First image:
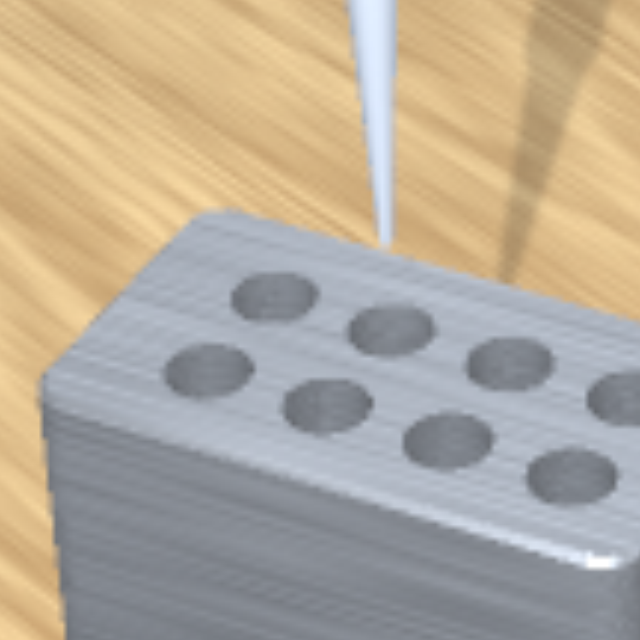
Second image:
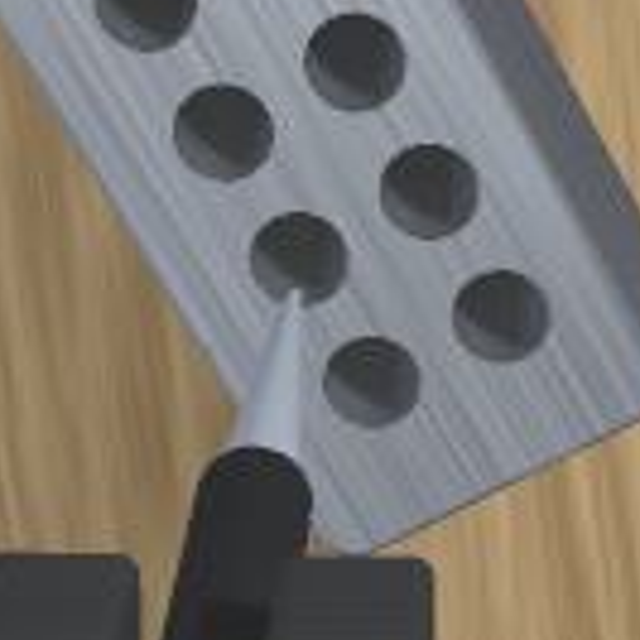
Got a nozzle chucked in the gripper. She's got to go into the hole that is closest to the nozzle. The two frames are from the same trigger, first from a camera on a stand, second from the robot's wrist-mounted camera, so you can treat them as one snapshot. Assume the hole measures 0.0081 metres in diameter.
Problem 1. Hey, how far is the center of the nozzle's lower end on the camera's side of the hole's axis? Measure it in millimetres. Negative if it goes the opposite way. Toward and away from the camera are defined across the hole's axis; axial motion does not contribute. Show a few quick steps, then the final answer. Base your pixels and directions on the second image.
The second image: tip at x=294, y=296, hole at x=299, y=259
The first image: tip at x=385, y=242, hole at x=390, y=330
Let g be the gap along the axis, d the offset away from the second image's camera, and s the offset to the right in the second image
s ≈ 0.2 mm
In the second image it looks 2.8 mm out along the axis: 0.33 g + 0.95 d = 2.8
In the first image it looks 7.8 mm out along the axis: 0.8 g + 0.57 d - 0.2 s = 7.8
Solving: g = 10.2 mm, d = -0.6 mm
=> 0.6
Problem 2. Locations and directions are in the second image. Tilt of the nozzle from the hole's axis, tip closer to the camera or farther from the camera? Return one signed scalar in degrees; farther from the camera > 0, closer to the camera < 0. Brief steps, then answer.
Tip at x=294, y=296
50 mm back along its center line: x=242, y=562
If it were straight, that would be at x=238, y=562
The difference has a component of 0.6 px closer to the camera
At about 14.62 px/mm, that's 0.6 / 14.62 = 0.0 mm
Its rear end leans asin(0.0 / 50) = 0° that way
=> 0
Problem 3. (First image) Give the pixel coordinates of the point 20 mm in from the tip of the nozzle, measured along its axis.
x=374, y=55
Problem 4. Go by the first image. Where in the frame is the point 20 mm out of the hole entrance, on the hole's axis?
x=381, y=148
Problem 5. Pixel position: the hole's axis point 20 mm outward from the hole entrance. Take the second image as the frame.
x=280, y=345
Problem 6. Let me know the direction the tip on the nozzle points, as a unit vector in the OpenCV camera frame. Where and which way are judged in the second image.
[0.00, -0.39, 0.92]
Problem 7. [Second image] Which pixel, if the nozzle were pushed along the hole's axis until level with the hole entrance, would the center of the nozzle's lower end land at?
x=303, y=254
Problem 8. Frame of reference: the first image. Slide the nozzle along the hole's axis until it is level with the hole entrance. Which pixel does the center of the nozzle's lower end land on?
x=390, y=334
